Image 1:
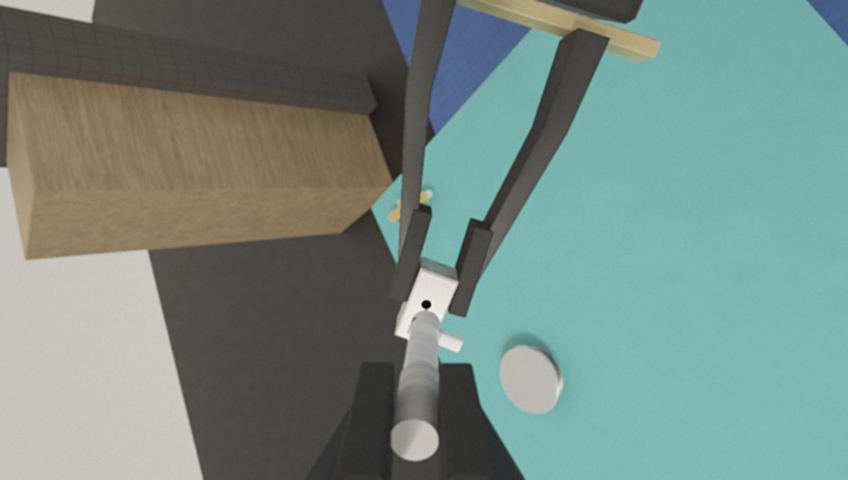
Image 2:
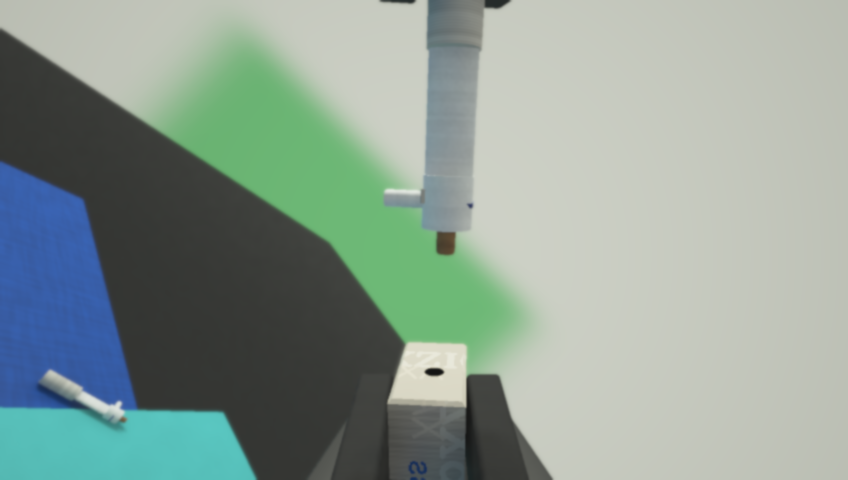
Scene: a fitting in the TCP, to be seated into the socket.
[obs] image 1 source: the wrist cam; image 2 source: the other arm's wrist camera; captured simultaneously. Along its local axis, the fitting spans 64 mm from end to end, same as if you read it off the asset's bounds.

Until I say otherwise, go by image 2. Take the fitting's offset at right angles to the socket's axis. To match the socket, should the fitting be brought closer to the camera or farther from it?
Farther

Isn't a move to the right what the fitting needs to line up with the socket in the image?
No

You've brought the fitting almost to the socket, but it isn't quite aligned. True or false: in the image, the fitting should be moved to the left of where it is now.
True

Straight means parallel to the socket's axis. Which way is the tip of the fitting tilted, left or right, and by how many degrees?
Left, 1.9 degrees

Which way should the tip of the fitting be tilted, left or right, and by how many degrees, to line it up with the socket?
Right, 1.9 degrees

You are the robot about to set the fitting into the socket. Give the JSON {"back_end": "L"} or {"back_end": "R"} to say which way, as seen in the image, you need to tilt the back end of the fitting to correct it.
{"back_end": "L"}
